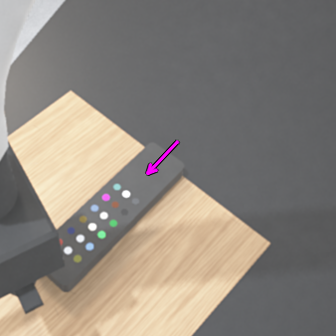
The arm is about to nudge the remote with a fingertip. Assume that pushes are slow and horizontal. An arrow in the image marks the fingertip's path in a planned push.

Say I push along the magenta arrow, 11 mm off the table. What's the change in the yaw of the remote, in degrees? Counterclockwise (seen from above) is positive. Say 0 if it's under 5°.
0
